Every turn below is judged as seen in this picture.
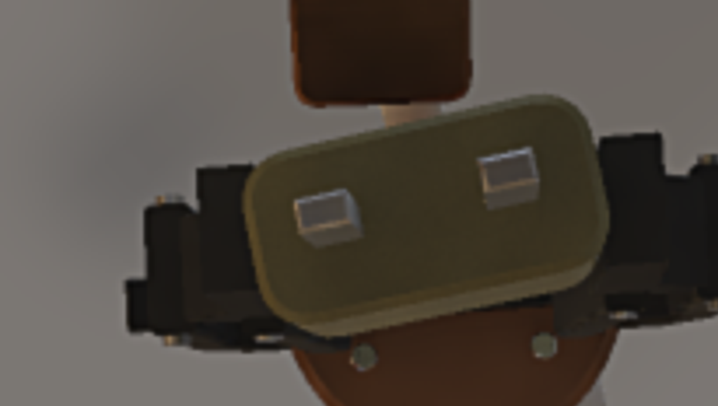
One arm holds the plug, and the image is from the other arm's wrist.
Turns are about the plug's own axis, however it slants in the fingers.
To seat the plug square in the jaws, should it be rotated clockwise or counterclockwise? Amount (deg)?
clockwise, 8°
